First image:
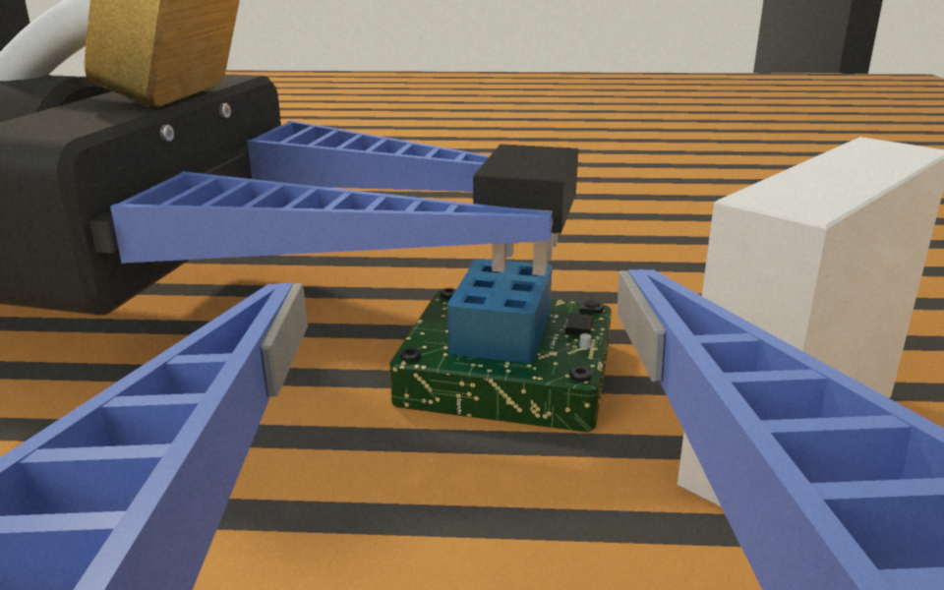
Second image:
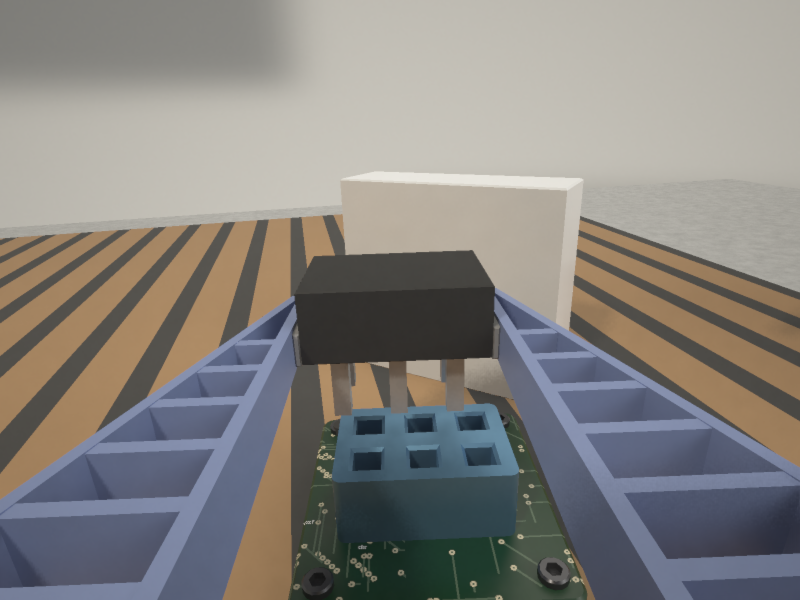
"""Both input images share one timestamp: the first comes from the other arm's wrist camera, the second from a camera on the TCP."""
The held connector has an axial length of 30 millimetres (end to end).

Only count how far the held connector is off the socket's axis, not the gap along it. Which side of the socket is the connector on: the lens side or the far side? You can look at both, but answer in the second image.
the far side
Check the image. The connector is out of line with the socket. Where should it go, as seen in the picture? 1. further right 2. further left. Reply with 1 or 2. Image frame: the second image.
1
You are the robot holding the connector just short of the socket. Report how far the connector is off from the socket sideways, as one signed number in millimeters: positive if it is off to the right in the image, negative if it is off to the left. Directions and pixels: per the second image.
-4.9 mm
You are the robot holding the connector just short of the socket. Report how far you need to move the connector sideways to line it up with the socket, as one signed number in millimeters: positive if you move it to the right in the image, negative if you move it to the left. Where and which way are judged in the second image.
+4.9 mm
